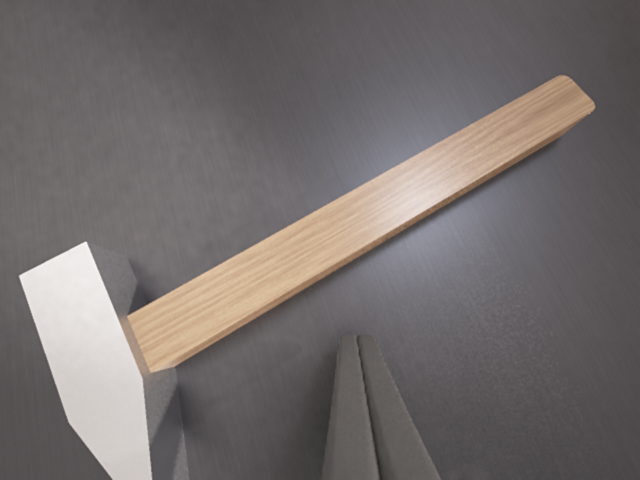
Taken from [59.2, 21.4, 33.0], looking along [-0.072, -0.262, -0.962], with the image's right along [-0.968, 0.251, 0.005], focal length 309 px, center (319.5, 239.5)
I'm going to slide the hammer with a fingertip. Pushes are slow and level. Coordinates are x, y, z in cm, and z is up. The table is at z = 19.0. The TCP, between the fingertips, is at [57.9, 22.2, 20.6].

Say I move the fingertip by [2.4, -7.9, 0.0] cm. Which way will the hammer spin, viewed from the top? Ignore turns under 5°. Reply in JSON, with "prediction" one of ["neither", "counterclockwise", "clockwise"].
{"prediction": "counterclockwise"}

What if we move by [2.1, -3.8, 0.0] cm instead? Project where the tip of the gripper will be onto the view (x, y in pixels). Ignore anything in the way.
[281, 259]

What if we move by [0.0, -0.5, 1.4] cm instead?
[357, 324]

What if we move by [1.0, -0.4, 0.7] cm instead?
[329, 334]

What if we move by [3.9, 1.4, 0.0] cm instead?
[263, 406]

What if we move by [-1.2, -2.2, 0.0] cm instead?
[370, 274]
